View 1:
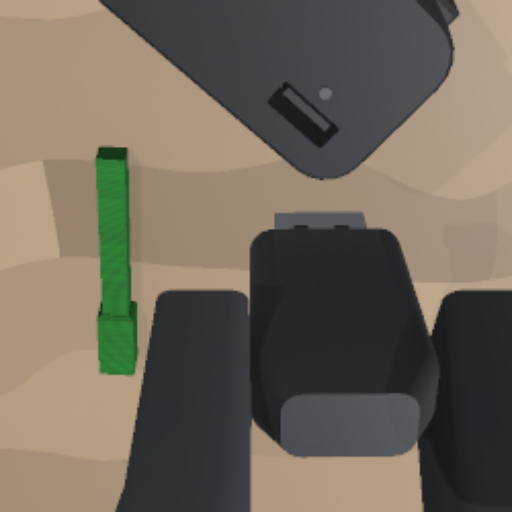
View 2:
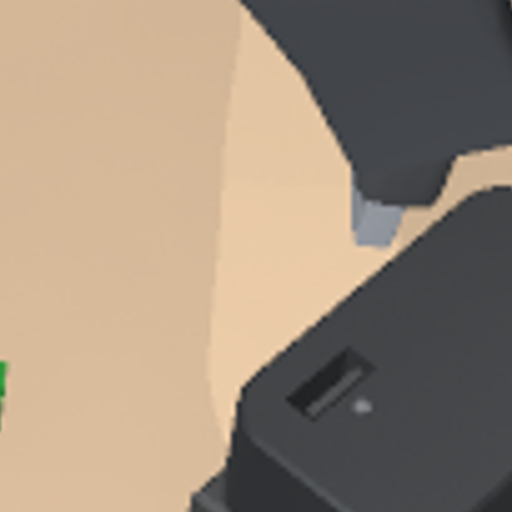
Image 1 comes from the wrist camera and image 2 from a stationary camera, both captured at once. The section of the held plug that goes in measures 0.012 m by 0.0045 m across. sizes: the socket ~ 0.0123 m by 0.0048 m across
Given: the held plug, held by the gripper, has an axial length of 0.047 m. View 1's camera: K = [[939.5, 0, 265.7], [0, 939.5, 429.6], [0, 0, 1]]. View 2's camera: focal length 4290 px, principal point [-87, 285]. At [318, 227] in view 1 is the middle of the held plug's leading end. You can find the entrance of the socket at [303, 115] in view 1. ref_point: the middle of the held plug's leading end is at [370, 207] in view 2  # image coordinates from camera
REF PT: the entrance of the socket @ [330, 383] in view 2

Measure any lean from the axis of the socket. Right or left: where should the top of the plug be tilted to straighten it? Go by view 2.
left
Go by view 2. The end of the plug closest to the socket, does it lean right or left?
It leans left.
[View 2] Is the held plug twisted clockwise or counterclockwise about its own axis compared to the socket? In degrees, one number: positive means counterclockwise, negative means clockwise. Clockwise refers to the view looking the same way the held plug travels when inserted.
+41.9
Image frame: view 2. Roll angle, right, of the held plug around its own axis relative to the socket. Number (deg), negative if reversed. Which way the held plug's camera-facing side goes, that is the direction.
+41.9
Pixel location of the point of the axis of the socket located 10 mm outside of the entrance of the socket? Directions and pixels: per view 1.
[305, 142]
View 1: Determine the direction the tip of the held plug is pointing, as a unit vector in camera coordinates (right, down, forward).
[-0.02, -0.57, 0.82]
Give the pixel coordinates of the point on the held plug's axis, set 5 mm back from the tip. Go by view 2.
[380, 182]
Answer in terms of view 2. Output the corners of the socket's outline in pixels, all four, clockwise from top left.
[284, 399], [348, 345], [377, 367], [313, 422]
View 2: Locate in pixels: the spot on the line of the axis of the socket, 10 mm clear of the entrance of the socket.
[340, 336]
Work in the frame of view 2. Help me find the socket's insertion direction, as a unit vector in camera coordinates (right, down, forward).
[-0.05, 0.60, 0.80]
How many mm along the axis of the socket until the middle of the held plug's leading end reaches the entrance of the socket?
36.9 mm
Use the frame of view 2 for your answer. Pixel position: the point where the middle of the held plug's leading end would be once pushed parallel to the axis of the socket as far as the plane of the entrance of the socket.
[332, 389]
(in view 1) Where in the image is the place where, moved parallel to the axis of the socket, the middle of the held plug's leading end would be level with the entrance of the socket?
[308, 115]
